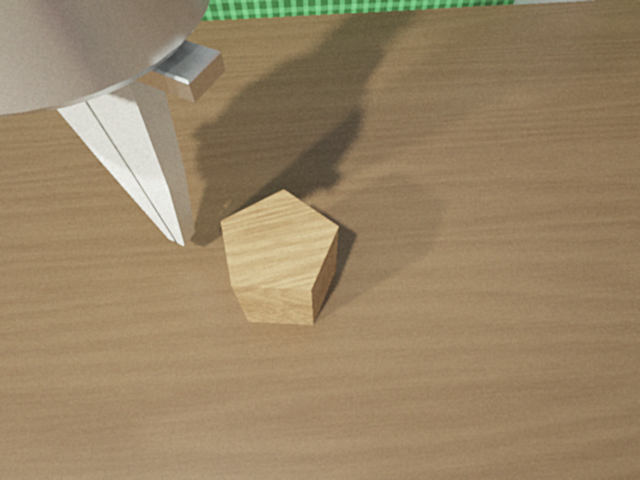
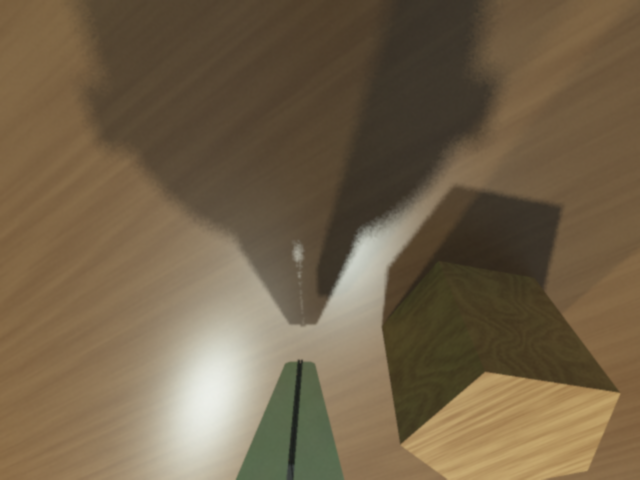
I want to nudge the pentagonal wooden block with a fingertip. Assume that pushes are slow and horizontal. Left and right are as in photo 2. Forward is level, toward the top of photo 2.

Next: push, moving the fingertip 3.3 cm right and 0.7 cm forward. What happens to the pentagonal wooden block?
It slides along with almost no turn.
